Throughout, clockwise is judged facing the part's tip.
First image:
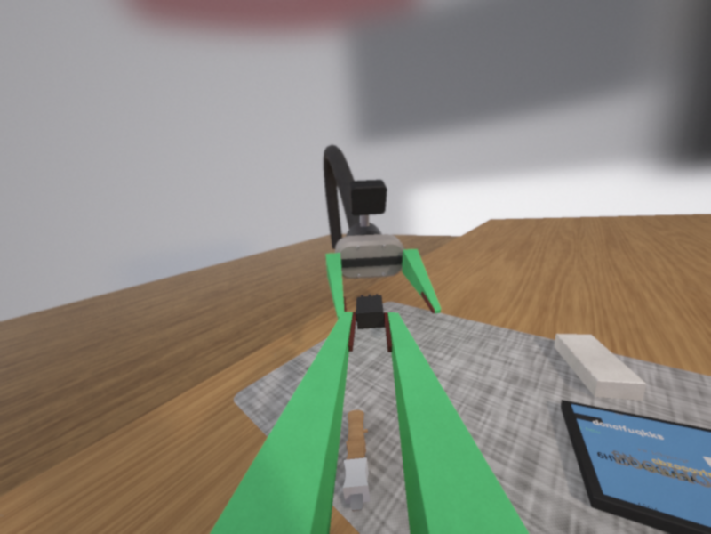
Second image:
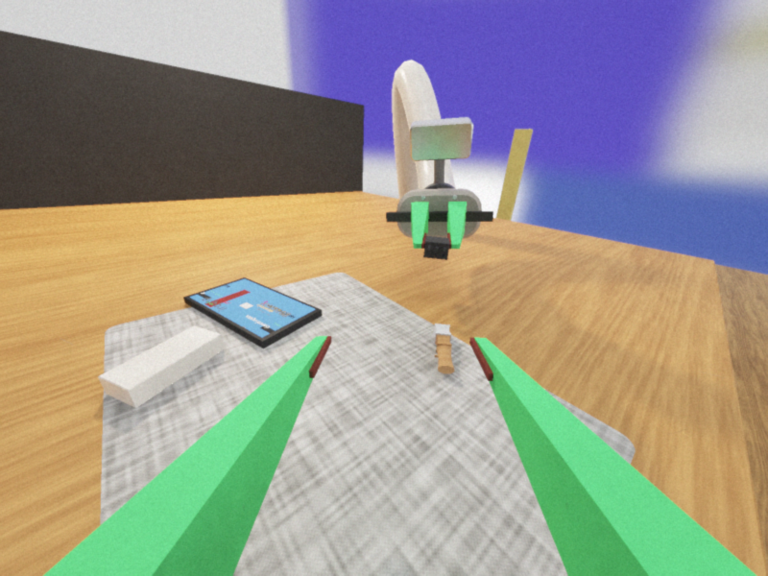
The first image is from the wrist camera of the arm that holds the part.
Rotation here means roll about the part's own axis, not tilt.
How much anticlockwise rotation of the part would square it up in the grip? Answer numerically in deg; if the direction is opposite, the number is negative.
5

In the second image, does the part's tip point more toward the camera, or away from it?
Toward
